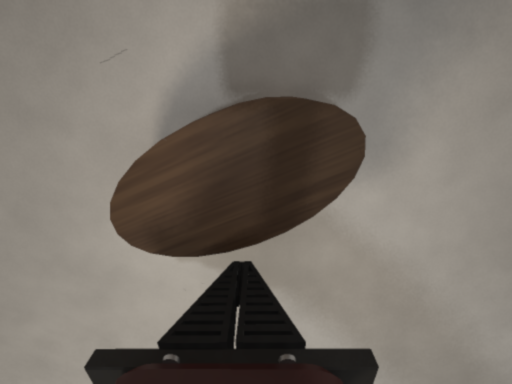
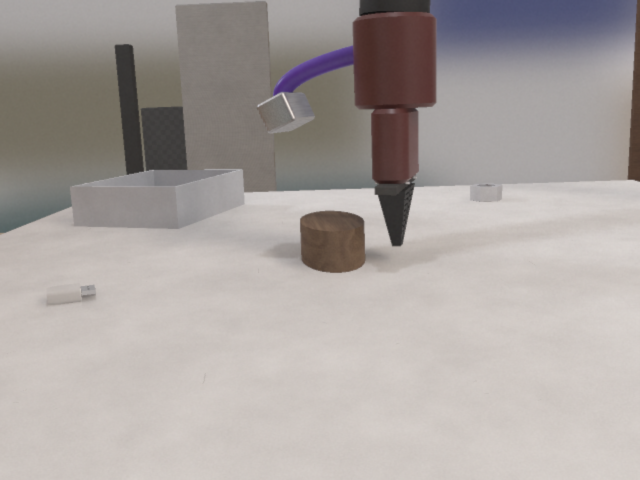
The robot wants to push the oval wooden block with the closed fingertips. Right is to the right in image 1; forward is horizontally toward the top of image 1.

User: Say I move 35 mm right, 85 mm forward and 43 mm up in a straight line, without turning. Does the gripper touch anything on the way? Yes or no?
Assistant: Yes
